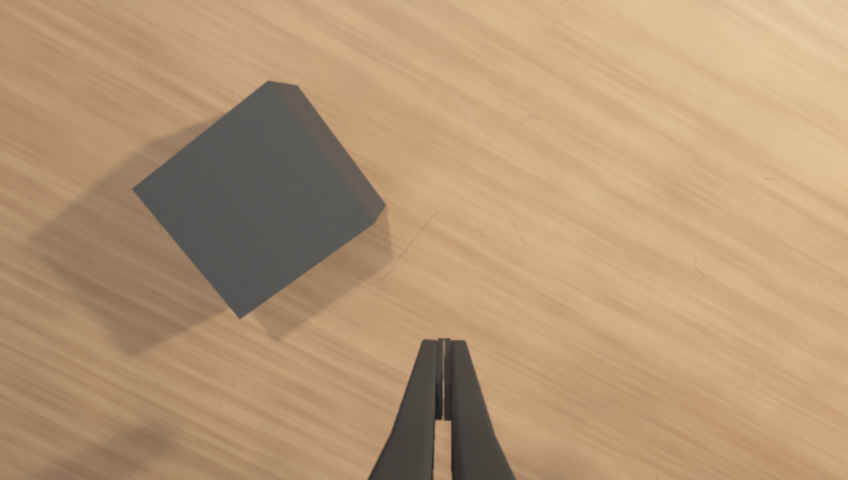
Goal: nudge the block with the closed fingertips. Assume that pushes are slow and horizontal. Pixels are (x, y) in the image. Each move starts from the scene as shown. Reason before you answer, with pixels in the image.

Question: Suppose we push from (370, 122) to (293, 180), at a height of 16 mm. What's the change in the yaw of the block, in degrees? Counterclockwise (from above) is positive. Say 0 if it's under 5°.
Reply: Center of mass: (269, 197)
The line of the push goes through the center of mass.
That leaves almost no lever to turn it.
Answer: 0

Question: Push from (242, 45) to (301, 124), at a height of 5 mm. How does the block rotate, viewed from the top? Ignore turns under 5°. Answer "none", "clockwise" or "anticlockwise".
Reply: Center of mass: (269, 197)
Looking along the push, its line passes 24 mm left of the center of mass.
Pushing on the left turns it clockwise.
Answer: clockwise

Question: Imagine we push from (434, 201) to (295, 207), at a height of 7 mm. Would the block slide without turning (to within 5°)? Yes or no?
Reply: Center of mass: (269, 197)
Looking along the push, its line passes 6 mm left of the center of mass.
Pushing on the left turns it clockwise.
Answer: No

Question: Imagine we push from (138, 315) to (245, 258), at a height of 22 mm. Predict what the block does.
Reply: Center of mass: (269, 197)
Looking along the push, its line passes 16 mm right of the center of mass.
Pushing on the right turns it counterclockwise.
Answer: It slides, and turns counterclockwise by about 15° (seen from above).

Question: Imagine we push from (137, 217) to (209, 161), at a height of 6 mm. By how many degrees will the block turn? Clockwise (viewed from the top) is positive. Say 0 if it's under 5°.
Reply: Center of mass: (269, 197)
Looking along the push, its line passes 27 mm left of the center of mass.
Pushing on the left turns it clockwise.
Answer: 25

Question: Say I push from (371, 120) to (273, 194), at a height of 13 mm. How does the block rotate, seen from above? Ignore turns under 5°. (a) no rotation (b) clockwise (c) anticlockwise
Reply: Center of mass: (269, 197)
Looking along the push, its line passes 1 mm right of the center of mass.
That leaves almost no lever to turn it.
Answer: a

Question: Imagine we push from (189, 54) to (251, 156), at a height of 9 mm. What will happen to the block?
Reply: Center of mass: (269, 197)
Looking along the push, its line passes 1 mm right of the center of mass.
That leaves almost no lever to turn it.
Answer: It slides along with almost no turn.

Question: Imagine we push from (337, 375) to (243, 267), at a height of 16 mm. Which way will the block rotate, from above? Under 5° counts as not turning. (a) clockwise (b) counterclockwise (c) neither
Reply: Center of mass: (269, 197)
Looking along the push, its line passes 29 mm left of the center of mass.
Pushing on the left turns it clockwise.
Answer: a
